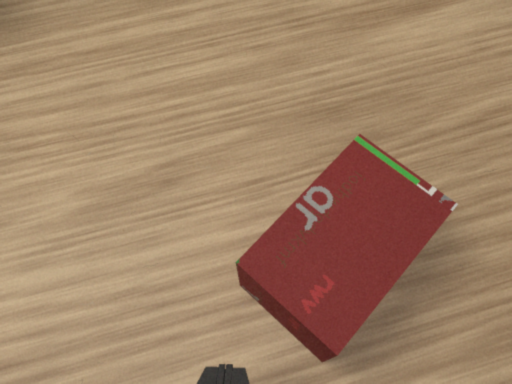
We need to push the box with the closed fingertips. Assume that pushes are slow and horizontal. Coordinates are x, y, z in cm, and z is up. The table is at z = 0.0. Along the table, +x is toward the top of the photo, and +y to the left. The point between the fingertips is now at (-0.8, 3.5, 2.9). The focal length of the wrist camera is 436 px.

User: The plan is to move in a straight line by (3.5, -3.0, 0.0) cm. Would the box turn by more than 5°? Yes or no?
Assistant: No
